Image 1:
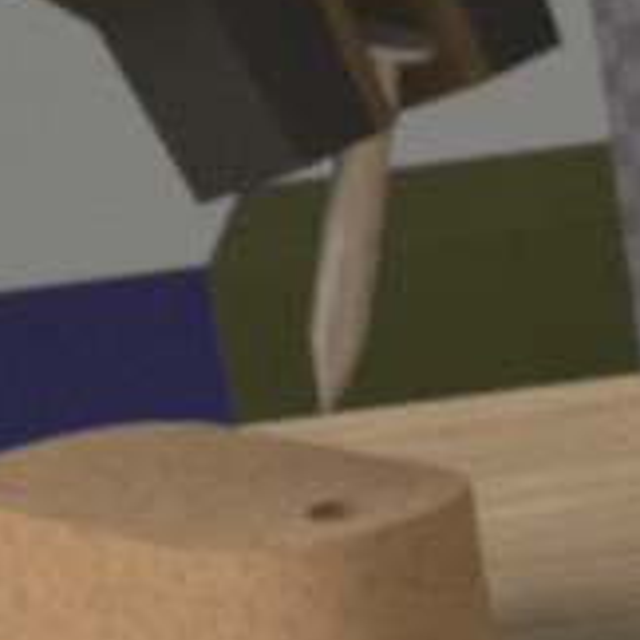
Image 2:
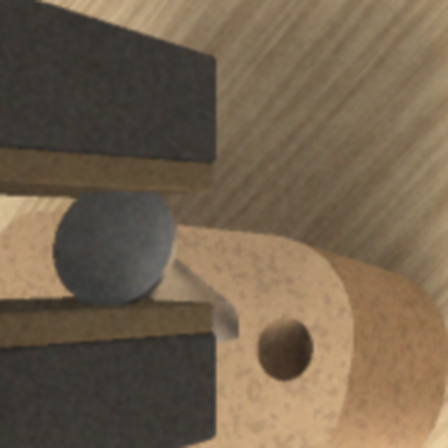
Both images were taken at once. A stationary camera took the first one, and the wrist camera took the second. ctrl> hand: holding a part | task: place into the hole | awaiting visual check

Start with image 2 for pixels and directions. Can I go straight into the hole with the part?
Not yet. Swing the part's tail end 10° down in the image and 14° farther from the camera, pivoting on its tip. Shift the part 1.6 mm closer to the camera. Then guide it straight in.
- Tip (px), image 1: [327, 414]
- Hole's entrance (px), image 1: [347, 508]
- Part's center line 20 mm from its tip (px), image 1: [355, 204]
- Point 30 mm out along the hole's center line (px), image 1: [292, 186]
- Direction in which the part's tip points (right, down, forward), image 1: [-0.19, 0.91, 0.36]
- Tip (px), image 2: [236, 336]
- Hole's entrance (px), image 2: [284, 349]
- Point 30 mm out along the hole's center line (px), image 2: [130, 328]
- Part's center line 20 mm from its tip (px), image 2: [177, 291]
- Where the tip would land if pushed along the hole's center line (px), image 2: [274, 341]
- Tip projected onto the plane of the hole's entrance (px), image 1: [343, 504]

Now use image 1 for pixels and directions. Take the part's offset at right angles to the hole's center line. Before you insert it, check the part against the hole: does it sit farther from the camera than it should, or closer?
Farther

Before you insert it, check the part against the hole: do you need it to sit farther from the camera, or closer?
Closer

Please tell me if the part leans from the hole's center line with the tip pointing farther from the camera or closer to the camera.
Farther

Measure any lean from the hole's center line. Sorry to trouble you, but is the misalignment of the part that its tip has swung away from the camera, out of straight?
Yes
